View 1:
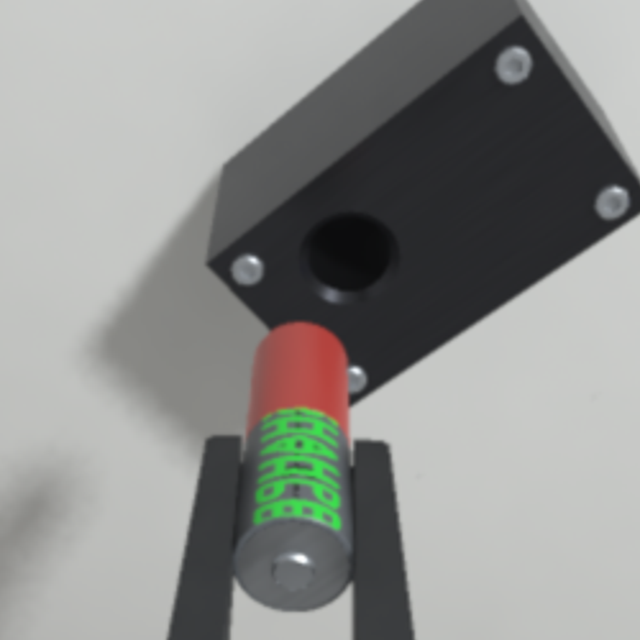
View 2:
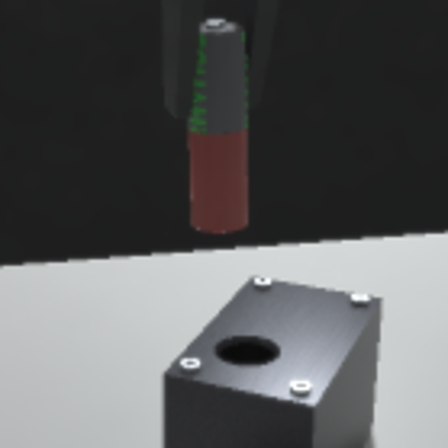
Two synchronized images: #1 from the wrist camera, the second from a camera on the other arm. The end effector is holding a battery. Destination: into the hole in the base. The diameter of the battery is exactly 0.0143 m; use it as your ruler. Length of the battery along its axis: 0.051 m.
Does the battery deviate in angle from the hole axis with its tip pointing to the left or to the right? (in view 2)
right
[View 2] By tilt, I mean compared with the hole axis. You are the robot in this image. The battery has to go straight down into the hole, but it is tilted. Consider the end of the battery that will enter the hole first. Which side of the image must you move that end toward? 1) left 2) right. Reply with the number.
1
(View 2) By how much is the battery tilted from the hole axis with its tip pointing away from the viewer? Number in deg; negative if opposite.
-3
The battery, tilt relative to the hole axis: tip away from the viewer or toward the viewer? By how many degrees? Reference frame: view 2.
toward, 3 deg
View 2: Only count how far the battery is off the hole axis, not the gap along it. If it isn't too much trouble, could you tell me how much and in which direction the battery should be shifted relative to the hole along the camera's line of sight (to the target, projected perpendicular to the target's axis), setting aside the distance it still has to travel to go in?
3 mm away from the camera
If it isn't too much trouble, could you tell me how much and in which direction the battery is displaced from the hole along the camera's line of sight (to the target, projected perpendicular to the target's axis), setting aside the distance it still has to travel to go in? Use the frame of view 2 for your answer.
3 mm toward the camera
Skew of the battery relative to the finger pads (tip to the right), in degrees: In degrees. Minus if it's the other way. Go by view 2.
0
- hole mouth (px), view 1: (349, 258)
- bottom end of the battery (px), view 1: (299, 364)
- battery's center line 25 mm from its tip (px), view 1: (297, 451)
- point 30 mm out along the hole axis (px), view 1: (352, 345)
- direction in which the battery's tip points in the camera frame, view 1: [0.05, -0.55, 0.83]
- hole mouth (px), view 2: (247, 350)
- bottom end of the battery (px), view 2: (219, 224)
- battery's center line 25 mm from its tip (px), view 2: (217, 129)
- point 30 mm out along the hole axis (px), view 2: (249, 249)
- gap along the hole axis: 38 mm
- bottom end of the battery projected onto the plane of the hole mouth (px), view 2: (218, 355)
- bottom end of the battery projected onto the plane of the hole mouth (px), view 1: (303, 252)
